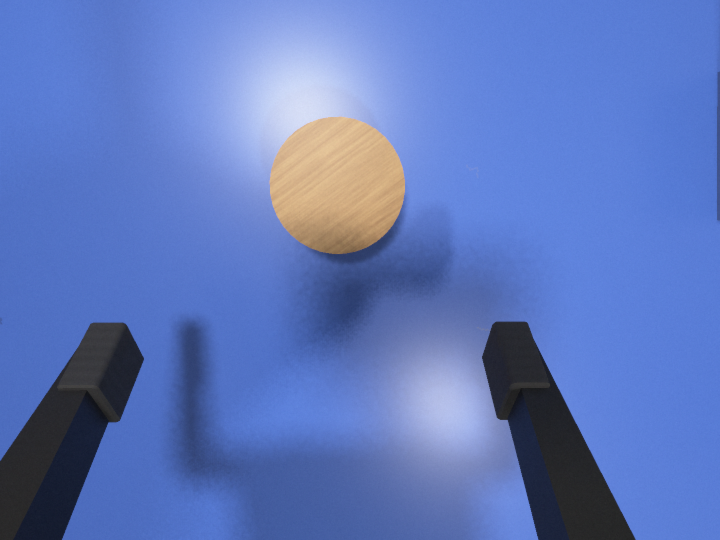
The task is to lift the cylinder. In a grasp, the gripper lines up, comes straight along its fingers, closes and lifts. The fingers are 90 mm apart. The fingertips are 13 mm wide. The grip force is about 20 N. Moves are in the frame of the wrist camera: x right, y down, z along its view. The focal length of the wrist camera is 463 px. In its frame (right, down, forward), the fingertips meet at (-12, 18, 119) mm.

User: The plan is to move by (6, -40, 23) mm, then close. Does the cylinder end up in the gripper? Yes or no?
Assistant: Yes

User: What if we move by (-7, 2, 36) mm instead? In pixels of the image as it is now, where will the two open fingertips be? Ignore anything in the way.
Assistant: (166, 330) and (436, 330)

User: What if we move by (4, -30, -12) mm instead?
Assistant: (129, 219) and (519, 220)
